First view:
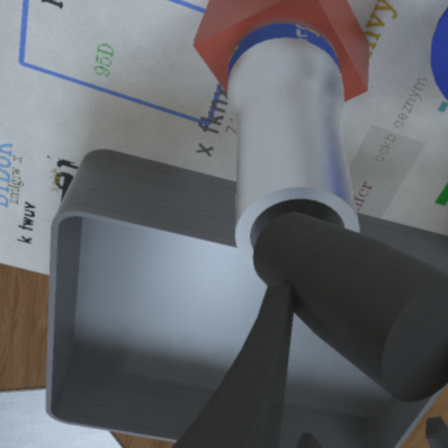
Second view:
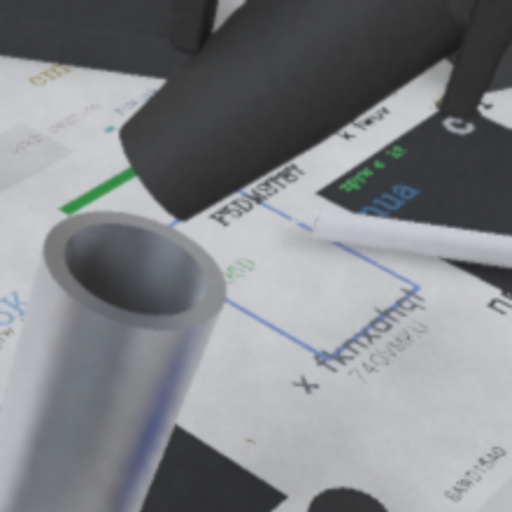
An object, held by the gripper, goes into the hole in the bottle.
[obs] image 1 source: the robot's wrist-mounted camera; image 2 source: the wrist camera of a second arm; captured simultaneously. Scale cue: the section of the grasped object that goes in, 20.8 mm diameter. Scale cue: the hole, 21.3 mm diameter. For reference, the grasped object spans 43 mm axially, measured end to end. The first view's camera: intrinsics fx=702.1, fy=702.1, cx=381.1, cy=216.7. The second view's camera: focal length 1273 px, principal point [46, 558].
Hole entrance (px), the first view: [298, 236]
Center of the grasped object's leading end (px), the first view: [287, 249]
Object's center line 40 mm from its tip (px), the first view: [420, 332]
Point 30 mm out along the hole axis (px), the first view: [307, 339]
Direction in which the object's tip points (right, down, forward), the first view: [-0.64, -0.31, 0.70]
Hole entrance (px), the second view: [135, 268]
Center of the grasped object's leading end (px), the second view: [155, 174]
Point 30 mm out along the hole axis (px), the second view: [200, 76]
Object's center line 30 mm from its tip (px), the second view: [335, 33]
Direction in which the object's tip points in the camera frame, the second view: [-0.74, 0.46, 0.49]
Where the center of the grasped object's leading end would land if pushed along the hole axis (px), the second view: [133, 239]
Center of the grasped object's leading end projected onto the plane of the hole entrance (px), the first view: [284, 214]
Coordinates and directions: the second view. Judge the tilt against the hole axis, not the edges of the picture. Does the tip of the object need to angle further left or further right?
Further right
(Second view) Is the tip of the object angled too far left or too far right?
Too far left
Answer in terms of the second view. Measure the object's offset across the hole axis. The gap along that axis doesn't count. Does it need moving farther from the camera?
No.
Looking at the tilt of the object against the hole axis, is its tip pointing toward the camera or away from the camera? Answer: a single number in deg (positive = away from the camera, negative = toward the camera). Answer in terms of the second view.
-10
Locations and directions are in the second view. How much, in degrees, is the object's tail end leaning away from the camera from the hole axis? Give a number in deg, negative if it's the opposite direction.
10
